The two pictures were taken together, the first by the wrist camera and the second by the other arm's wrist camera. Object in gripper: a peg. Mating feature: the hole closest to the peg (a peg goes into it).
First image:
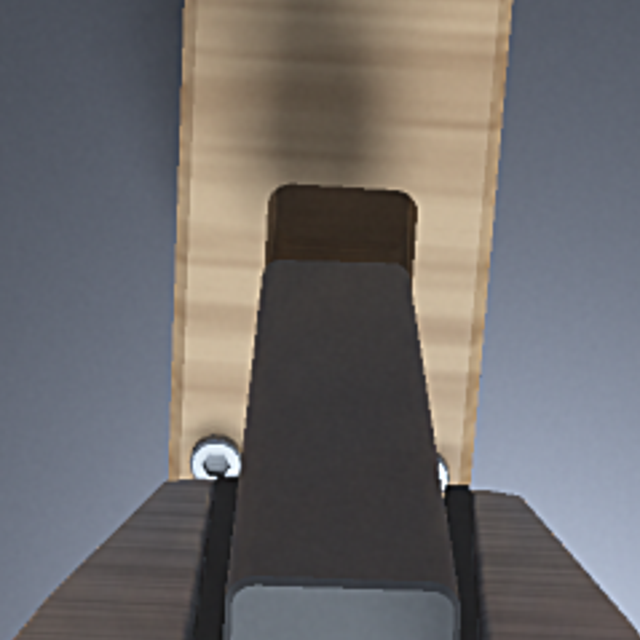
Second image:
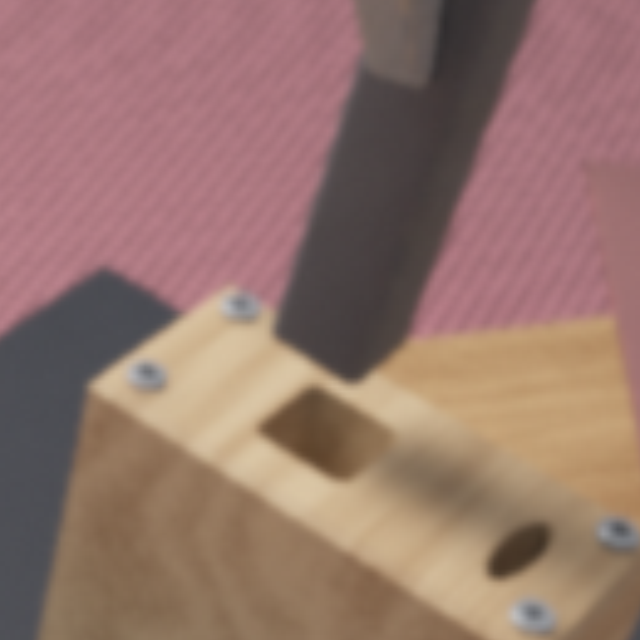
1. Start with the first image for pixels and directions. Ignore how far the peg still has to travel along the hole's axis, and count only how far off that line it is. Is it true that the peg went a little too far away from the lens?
Yes
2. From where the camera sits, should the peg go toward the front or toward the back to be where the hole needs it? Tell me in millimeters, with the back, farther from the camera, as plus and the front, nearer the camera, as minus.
-2.6 mm
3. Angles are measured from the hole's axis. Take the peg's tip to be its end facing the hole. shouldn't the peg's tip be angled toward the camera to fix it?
yes
